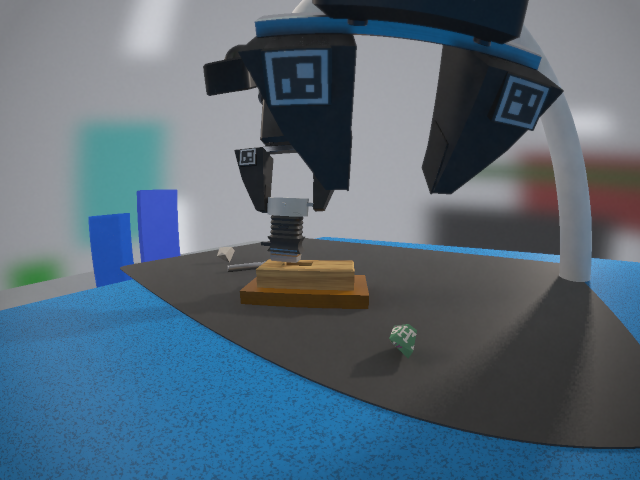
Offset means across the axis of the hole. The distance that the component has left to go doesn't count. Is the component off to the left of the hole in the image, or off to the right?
It's off to the left.

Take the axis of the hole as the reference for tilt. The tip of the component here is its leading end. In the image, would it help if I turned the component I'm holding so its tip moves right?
Yes
